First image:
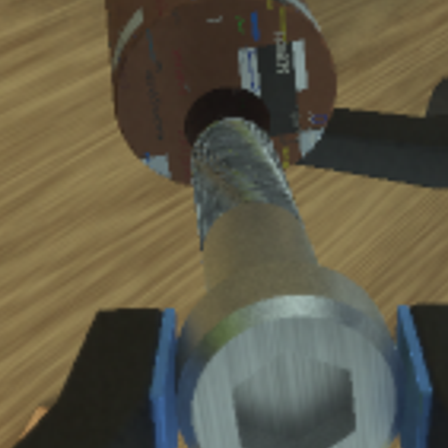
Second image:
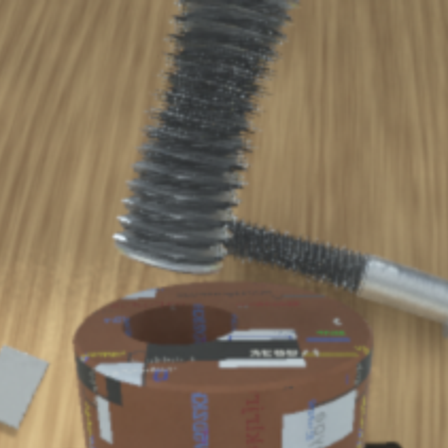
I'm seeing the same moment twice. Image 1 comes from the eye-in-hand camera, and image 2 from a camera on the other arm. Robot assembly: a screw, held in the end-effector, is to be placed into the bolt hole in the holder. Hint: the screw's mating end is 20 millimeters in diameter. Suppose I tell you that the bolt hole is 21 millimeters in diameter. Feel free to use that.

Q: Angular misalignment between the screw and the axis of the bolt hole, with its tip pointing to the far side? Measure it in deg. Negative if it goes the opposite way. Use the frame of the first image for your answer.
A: 16
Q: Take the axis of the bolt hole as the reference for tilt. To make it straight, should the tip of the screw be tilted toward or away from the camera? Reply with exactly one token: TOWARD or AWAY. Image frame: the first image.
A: TOWARD
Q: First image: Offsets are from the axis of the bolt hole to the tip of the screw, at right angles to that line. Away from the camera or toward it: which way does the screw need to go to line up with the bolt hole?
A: toward
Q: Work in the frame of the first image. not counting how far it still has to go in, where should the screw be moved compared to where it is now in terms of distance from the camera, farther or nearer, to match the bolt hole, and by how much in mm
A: nearer, 1.7 mm
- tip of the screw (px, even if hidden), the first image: (232, 157)
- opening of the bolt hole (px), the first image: (227, 124)
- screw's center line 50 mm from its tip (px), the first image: (250, 230)
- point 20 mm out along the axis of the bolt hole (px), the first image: (239, 168)
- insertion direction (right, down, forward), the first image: [-0.15, -0.70, 0.70]
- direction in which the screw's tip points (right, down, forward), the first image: [-0.09, -0.49, 0.87]
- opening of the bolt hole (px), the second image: (180, 323)
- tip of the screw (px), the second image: (167, 257)
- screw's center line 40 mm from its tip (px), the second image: (227, 34)
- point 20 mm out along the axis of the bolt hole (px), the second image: (176, 214)
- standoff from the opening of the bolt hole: 12.2 mm
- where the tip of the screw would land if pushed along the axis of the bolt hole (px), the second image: (170, 322)
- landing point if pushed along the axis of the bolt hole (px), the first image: (225, 131)
